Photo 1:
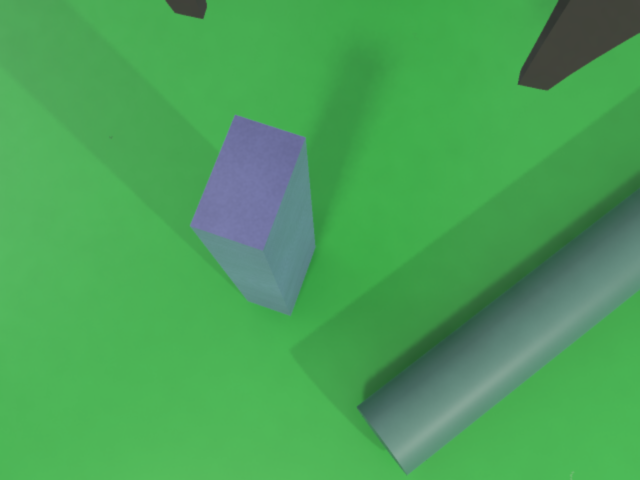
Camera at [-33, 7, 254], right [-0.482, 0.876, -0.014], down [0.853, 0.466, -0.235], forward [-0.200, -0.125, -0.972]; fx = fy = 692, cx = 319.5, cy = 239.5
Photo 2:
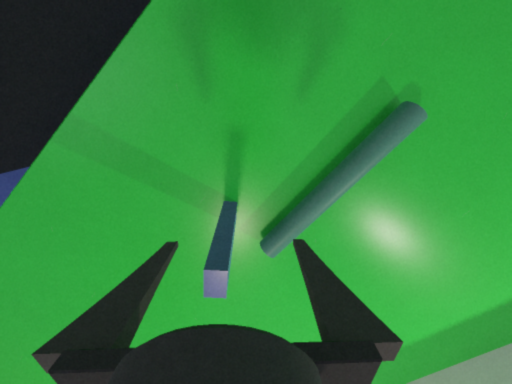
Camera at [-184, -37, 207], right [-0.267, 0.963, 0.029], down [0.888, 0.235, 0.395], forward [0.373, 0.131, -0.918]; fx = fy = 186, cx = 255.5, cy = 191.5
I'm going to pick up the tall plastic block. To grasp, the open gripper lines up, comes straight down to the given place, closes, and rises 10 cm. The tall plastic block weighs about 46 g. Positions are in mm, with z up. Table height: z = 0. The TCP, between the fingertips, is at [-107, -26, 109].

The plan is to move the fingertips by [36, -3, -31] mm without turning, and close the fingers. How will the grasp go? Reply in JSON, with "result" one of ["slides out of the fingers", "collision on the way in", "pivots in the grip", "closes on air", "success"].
{"result": "success"}
